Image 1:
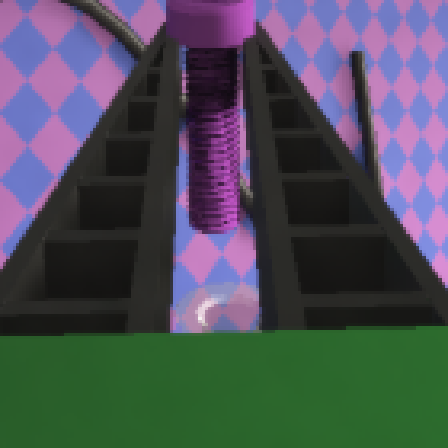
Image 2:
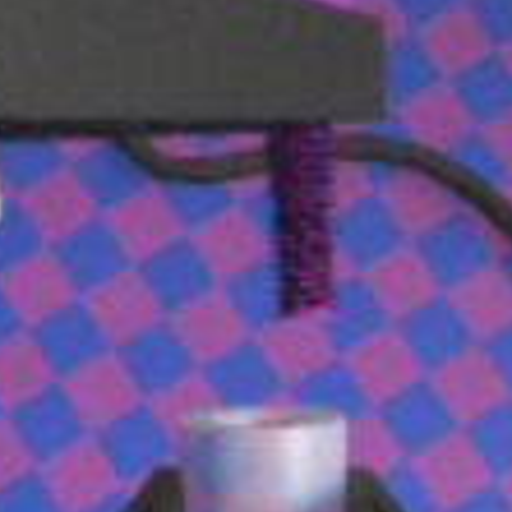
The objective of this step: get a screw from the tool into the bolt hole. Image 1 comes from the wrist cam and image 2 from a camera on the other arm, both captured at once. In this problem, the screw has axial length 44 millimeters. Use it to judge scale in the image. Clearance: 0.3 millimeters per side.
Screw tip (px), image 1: (214, 222)
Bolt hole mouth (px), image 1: (232, 313)
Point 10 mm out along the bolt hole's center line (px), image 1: (235, 265)
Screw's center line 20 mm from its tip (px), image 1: (212, 124)
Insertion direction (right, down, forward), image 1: [-0.05, 0.93, 0.36]
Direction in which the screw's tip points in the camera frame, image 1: [0.01, 0.94, 0.33]
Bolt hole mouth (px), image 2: (260, 417)
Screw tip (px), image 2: (306, 317)
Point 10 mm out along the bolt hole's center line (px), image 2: (258, 336)
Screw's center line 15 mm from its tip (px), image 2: (301, 200)
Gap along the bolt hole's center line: 11 mm
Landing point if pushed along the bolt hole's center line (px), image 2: (308, 402)
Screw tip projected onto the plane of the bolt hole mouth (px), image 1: (211, 273)
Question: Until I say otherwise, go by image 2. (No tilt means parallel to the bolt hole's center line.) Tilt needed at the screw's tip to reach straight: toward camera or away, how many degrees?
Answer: Away, 4°
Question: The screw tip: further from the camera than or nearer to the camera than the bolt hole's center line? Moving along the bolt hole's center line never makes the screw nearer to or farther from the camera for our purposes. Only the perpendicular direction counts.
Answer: Further
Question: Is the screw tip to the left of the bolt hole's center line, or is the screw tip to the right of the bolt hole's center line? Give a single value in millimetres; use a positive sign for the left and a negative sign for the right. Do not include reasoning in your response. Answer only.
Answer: -6
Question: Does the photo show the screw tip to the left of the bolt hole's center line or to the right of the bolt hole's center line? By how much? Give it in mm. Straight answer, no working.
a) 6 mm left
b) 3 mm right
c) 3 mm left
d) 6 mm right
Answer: d
